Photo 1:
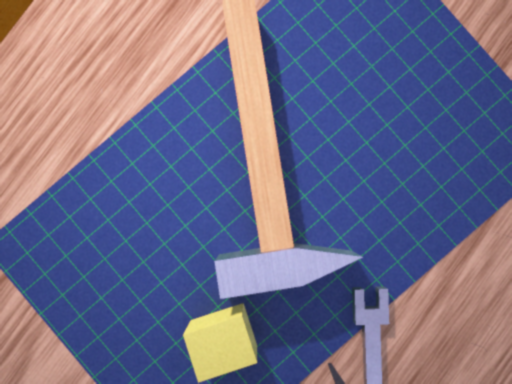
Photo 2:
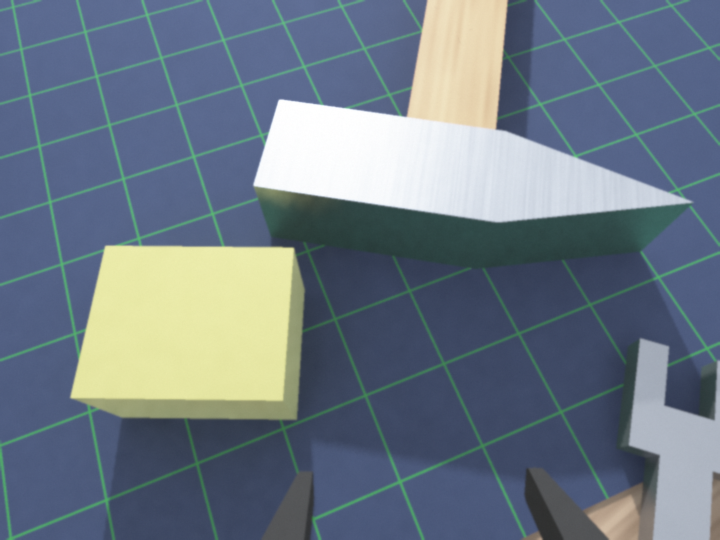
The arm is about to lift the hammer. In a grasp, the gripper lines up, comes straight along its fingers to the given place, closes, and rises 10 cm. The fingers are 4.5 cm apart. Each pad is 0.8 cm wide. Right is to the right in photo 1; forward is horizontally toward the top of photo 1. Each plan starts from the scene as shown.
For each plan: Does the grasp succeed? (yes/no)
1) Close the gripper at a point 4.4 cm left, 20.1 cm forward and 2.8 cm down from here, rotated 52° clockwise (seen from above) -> no
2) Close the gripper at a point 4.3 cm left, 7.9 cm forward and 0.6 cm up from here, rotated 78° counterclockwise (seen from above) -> no
